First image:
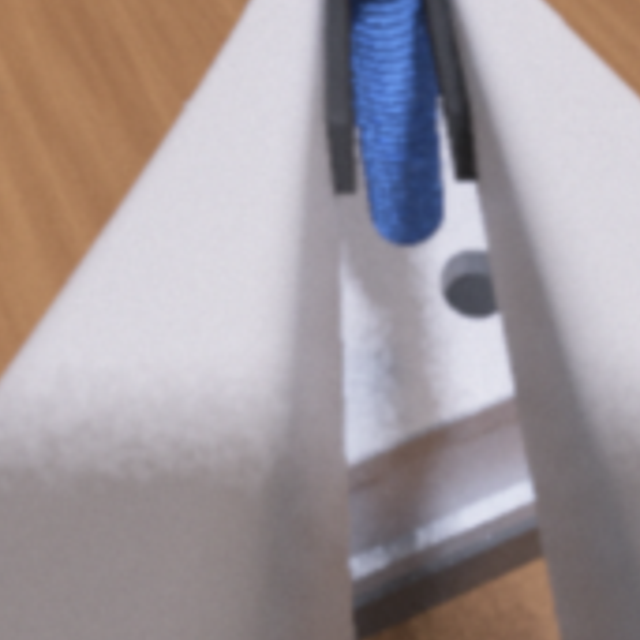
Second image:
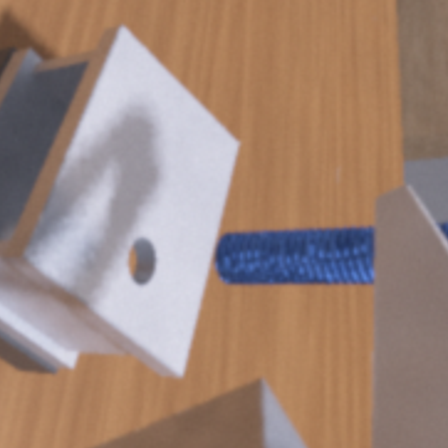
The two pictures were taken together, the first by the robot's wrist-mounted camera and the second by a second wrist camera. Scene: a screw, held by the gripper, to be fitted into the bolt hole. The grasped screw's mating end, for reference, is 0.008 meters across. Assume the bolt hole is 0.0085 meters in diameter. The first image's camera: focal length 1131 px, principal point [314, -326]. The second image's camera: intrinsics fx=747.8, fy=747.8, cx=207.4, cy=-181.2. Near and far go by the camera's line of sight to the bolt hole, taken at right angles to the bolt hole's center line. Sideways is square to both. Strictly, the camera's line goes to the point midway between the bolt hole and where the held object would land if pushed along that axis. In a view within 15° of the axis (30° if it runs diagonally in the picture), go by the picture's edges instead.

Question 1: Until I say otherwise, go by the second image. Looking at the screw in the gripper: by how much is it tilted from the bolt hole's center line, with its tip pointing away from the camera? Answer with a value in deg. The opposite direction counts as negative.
0

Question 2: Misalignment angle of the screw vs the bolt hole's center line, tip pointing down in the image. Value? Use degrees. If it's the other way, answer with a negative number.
0

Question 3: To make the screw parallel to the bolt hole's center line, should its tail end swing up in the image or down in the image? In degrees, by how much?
0°

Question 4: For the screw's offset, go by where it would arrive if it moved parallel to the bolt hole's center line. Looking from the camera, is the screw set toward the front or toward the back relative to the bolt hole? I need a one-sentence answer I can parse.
It is set toward the front.

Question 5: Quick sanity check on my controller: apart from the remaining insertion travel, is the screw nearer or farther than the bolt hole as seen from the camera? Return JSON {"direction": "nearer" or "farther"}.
{"direction": "nearer"}
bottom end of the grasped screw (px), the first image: [407, 210]
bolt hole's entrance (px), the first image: [474, 283]
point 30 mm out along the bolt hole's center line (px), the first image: [467, 139]
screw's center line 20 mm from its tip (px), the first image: [394, 92]
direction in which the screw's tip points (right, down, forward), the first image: [0.11, 0.81, 0.57]
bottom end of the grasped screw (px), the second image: [226, 258]
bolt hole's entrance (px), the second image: [142, 260]
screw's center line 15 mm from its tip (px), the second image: [300, 256]
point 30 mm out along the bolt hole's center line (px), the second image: [264, 257]
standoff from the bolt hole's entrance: 28.6 mm
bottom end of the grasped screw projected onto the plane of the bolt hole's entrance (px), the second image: [109, 261]
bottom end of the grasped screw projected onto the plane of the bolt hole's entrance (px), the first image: [422, 344]

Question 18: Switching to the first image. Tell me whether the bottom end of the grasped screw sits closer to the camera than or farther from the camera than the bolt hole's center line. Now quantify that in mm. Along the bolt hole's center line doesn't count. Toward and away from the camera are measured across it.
6.7 mm closer

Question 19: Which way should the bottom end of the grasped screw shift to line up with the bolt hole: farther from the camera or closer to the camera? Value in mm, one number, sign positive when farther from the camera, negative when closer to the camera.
6.7

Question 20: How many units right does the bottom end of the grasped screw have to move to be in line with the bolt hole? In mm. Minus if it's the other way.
6.7

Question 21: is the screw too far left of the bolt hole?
yes
